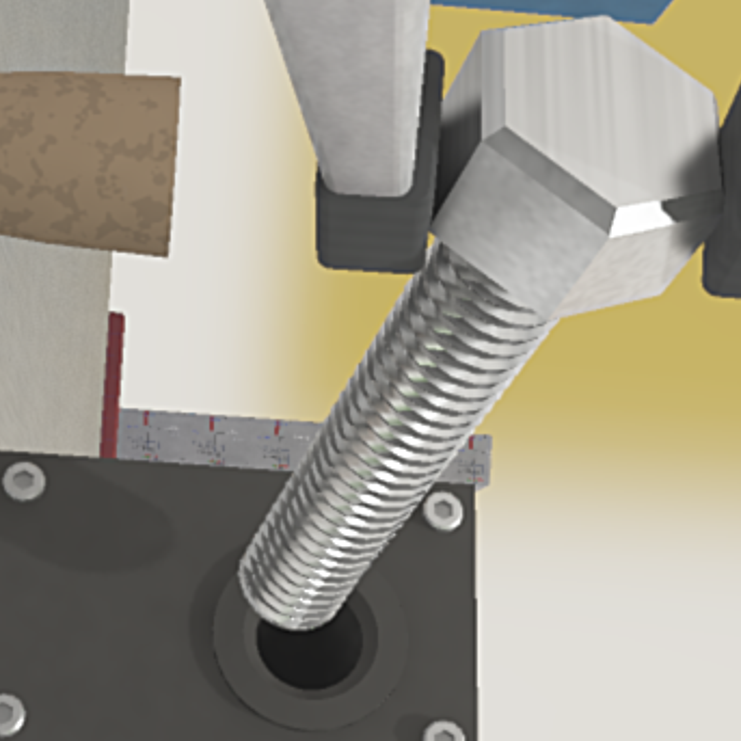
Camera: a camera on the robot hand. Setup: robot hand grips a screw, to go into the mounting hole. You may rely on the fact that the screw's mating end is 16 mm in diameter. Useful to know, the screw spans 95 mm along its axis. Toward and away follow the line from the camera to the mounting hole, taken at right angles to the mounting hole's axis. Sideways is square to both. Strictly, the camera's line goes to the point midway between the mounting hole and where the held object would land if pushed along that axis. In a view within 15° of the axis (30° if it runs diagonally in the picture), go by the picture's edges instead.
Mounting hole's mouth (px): (311, 634)
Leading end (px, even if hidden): (289, 583)
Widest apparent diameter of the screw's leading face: 100 px
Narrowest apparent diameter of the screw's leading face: 83 px
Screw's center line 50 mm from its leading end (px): (423, 385)
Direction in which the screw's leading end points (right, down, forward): [-0.28, 0.46, 0.84]
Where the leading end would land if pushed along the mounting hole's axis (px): (281, 605)
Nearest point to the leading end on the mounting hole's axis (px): (320, 613)
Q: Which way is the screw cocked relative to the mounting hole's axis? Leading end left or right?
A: Left
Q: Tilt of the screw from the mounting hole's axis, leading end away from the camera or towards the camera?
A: Towards
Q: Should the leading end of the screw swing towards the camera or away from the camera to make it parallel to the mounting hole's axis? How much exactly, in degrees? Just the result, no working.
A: Away, 13°
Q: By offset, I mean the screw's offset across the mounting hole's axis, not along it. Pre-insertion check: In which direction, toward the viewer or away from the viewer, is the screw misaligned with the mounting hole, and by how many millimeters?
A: Away from the viewer, 2.6 mm
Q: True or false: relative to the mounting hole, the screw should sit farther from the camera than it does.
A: False
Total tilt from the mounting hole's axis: 15°
